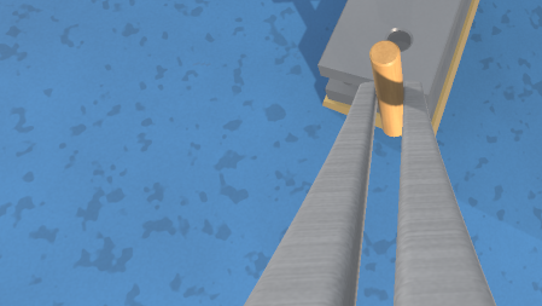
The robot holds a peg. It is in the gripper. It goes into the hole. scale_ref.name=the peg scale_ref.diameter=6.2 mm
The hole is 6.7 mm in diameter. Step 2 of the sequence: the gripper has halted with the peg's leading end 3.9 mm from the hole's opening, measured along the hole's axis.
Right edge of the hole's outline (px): [411, 38]
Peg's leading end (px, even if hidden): [394, 125]
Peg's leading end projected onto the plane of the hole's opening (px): [395, 132]
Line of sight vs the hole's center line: 32 degrees
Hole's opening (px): [398, 39]

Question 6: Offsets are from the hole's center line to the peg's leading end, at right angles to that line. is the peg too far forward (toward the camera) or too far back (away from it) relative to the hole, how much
too far forward, 26.9 mm

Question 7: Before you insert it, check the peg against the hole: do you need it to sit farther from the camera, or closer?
Farther
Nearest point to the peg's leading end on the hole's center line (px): [398, 32]
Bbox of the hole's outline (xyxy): [386, 29, 411, 50]
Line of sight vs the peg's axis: 24 degrees
